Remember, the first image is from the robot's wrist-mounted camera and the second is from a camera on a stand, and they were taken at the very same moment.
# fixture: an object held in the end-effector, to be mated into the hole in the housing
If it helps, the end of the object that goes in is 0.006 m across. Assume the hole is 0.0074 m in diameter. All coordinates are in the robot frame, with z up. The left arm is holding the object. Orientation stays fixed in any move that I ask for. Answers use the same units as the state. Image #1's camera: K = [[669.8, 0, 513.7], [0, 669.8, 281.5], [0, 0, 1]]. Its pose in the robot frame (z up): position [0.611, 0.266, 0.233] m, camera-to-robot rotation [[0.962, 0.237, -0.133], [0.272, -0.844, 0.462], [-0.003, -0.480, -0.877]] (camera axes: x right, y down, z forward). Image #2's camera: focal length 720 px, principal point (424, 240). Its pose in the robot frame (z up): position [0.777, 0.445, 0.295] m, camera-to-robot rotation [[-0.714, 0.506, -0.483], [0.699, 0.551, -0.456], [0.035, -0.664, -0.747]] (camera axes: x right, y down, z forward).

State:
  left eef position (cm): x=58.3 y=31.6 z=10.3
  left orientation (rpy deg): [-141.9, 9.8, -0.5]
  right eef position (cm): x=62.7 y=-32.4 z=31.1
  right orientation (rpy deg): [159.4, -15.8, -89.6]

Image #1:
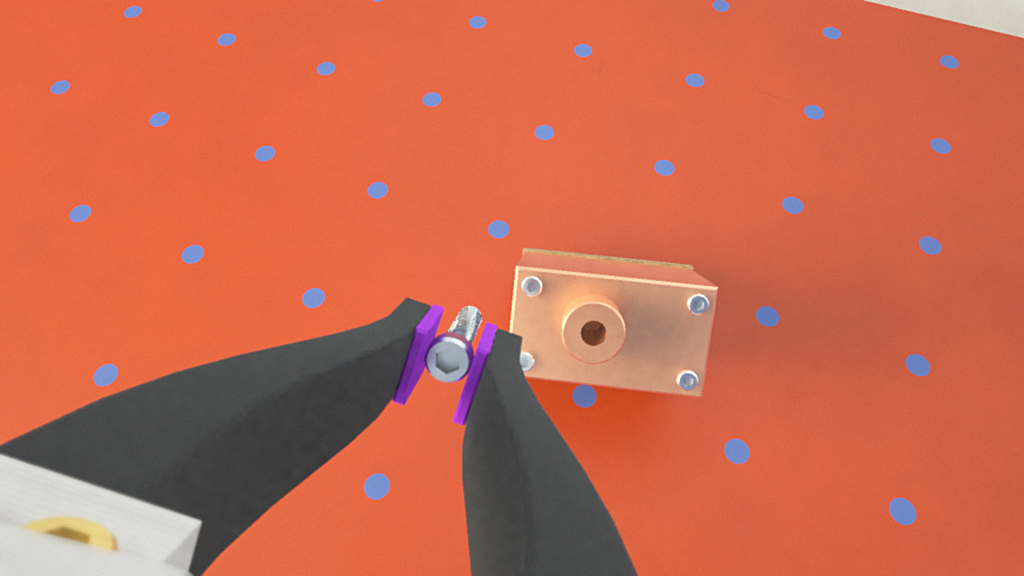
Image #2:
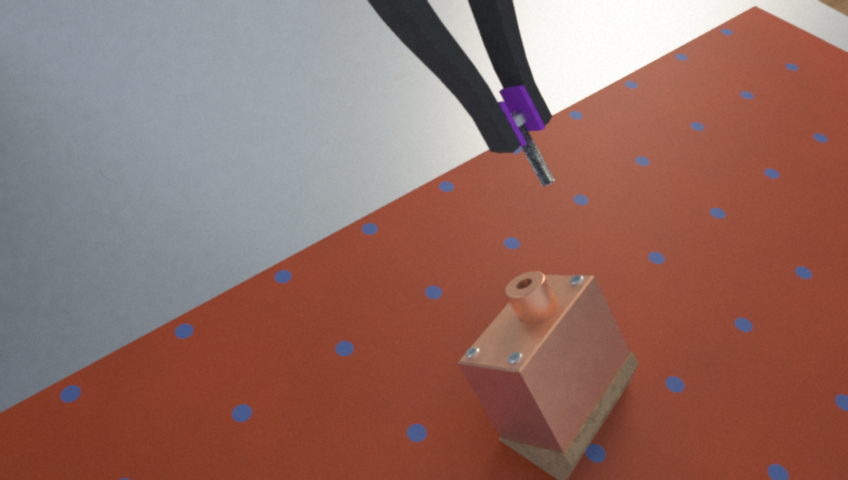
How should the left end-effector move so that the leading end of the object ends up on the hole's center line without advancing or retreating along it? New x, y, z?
x=61.5 y=31.5 z=9.9
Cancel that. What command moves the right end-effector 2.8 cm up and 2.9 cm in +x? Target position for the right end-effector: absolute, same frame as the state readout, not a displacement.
x=65.6 y=-32.4 z=33.9
